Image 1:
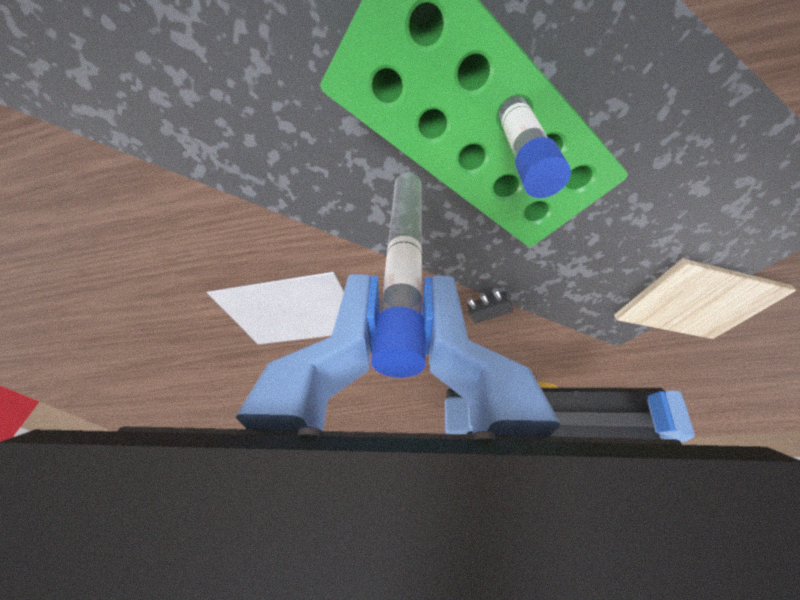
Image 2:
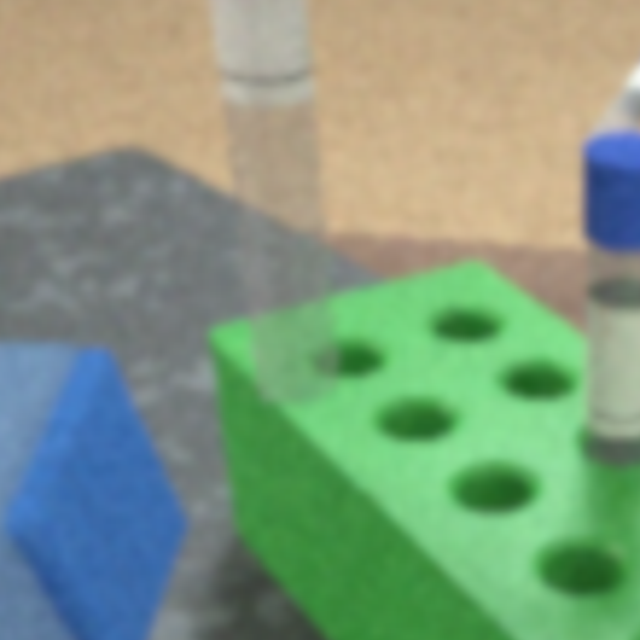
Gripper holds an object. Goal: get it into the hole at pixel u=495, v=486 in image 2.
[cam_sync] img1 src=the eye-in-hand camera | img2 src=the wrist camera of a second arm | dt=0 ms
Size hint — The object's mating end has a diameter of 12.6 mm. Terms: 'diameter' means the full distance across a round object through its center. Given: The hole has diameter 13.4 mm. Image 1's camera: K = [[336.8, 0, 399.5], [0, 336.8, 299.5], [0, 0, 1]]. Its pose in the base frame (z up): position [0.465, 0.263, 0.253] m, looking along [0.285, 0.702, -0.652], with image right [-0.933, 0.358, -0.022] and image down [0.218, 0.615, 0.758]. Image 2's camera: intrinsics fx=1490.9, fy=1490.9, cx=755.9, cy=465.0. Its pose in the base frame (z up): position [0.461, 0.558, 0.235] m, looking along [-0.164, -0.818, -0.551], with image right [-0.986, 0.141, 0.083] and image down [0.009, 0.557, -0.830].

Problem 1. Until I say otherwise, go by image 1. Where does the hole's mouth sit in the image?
[472, 158]

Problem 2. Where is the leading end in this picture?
[408, 184]

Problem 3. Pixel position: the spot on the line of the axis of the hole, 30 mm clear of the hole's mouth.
[480, 192]

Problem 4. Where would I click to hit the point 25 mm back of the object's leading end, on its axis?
[406, 213]

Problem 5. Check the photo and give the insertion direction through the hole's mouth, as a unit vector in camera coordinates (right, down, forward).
[0.02, -0.76, 0.65]

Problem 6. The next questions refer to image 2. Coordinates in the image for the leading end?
[299, 387]

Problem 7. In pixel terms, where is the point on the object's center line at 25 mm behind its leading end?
[284, 245]

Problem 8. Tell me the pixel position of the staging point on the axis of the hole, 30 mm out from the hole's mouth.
[492, 329]

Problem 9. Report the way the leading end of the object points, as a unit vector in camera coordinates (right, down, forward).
[-0.07, 0.85, 0.52]

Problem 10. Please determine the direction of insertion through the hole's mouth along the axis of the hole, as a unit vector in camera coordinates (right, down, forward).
[-0.08, 0.83, 0.55]

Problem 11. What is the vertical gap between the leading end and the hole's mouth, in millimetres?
15

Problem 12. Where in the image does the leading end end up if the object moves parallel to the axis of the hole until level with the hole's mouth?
[307, 466]

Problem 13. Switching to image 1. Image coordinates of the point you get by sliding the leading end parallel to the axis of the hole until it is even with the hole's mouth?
[408, 167]

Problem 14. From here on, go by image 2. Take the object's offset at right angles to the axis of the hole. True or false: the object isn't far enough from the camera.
False

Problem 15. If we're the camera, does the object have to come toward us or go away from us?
toward us

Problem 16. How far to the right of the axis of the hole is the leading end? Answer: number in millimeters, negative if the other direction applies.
-30

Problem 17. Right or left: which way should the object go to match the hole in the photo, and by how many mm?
Right, 30 mm

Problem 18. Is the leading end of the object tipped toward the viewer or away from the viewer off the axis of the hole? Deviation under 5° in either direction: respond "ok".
ok

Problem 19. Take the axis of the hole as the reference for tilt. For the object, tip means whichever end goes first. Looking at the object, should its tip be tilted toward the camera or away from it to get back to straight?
away

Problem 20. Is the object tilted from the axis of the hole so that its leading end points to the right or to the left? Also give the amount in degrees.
0°

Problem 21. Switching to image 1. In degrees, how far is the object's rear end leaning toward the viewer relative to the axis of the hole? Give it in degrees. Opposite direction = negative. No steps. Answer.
2

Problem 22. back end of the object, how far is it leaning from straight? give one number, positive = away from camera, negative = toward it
-2°
